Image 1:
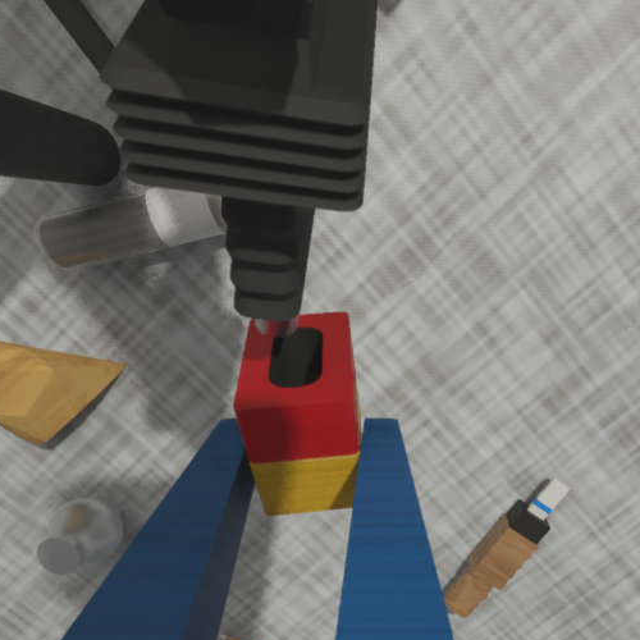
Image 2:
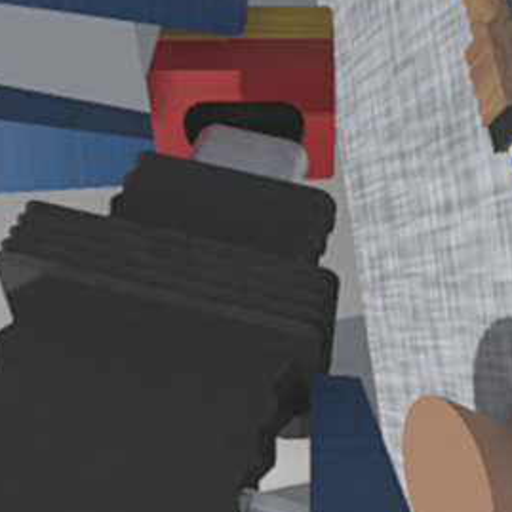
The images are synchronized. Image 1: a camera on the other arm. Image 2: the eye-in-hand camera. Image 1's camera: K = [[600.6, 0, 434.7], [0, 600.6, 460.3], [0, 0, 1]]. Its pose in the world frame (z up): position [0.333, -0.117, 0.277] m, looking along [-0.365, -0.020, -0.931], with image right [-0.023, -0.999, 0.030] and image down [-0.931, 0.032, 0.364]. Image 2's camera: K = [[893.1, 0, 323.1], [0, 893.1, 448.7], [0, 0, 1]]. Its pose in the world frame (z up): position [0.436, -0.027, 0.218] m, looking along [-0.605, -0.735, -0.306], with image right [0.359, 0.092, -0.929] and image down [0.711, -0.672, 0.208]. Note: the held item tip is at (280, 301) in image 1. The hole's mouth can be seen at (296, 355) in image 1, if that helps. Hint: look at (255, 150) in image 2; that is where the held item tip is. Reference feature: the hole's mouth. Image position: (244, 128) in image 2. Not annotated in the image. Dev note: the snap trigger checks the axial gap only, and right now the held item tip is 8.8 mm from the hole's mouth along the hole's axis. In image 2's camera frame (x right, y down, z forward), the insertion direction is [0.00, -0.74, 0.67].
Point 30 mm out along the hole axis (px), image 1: (259, 163)
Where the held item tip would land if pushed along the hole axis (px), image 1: (290, 349)
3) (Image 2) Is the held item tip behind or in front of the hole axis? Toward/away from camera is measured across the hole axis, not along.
In front
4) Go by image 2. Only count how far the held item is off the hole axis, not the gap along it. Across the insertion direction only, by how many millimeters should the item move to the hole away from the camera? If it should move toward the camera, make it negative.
+1.5 mm
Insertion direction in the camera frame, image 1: [0.01, 0.74, 0.67]
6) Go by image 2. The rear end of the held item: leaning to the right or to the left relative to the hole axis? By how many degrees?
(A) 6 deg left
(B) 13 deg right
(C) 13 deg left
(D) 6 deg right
C
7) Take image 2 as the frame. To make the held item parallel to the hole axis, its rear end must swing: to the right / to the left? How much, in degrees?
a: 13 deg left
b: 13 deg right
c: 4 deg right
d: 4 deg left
b
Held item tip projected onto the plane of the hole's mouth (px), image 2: (257, 120)
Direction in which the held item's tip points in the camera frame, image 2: [0.25, -0.81, 0.54]
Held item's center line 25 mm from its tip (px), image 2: (200, 268)
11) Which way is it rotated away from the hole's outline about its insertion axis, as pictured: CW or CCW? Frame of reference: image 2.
CW
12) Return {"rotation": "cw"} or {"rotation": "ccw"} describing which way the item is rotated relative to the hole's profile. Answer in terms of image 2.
{"rotation": "cw"}
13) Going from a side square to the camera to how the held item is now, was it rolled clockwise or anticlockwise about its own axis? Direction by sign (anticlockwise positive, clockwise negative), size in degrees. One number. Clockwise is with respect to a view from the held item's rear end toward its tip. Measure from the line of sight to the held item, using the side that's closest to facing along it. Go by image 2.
20
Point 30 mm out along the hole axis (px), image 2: (231, 240)
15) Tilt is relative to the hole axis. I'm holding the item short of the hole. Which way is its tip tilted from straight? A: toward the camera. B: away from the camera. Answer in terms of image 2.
A
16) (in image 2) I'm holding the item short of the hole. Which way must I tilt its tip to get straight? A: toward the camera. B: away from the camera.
B
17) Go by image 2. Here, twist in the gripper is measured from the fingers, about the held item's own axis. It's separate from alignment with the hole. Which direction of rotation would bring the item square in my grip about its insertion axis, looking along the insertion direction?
Counterclockwise
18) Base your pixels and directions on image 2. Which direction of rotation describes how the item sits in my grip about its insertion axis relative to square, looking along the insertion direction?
Clockwise
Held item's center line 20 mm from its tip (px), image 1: (274, 186)
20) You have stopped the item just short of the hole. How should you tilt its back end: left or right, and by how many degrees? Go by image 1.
Left, 6°
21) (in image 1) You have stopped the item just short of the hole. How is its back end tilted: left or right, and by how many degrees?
Right, 6°
